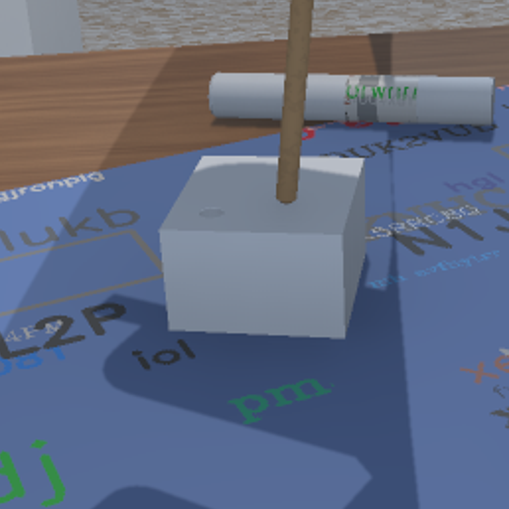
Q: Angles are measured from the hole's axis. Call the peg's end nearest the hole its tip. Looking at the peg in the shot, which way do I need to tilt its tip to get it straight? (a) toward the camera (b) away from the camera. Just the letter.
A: a

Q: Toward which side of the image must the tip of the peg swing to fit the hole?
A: Right

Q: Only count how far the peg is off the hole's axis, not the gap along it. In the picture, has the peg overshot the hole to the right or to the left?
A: It has overshot to the right.

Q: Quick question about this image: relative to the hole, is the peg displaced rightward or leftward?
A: It's displaced rightward.

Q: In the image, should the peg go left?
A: Yes
